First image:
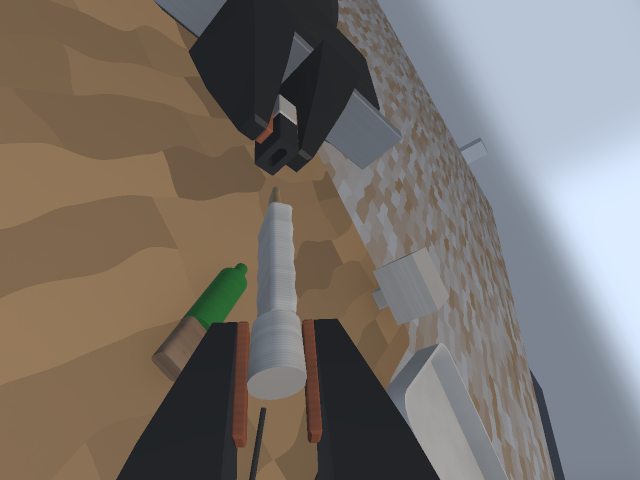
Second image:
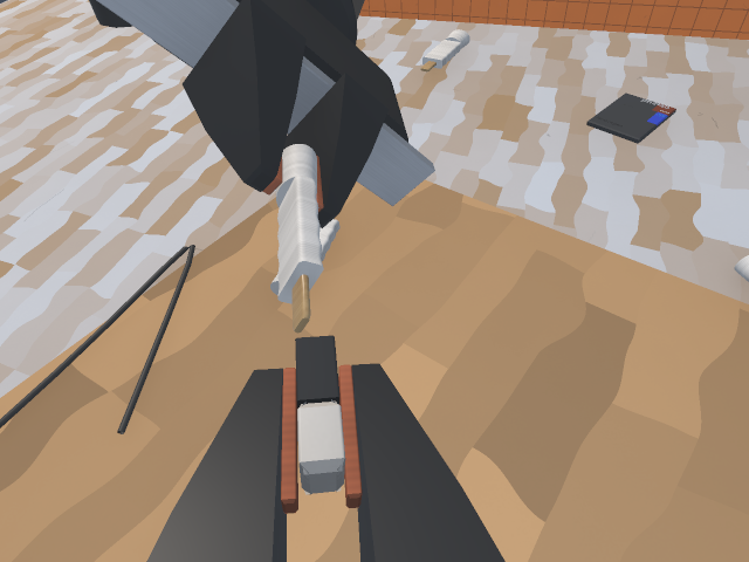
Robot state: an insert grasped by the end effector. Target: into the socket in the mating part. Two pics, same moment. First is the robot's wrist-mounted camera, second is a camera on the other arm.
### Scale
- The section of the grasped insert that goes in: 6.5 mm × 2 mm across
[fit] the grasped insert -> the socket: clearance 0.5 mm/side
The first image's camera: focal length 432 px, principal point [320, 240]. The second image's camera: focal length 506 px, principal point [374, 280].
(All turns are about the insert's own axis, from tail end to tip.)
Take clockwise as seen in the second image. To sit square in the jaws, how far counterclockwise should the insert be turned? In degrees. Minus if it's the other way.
-16
